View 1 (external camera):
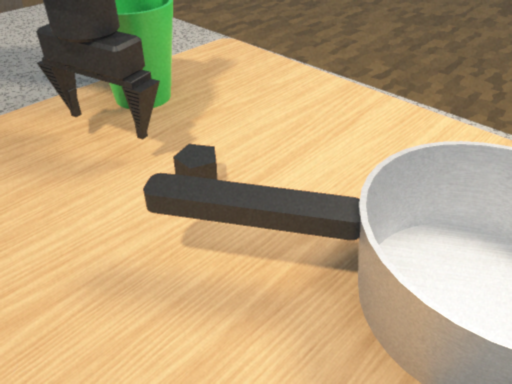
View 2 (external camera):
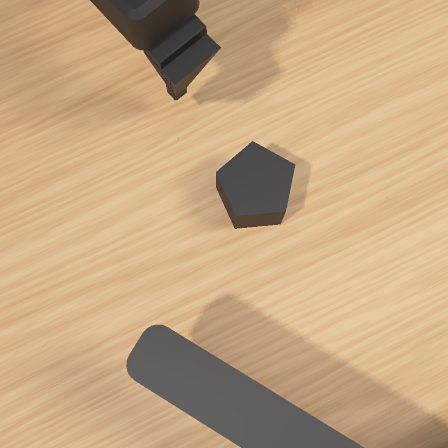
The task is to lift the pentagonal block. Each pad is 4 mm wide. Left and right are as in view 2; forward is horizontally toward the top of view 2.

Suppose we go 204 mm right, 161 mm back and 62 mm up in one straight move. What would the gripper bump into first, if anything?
Nothing
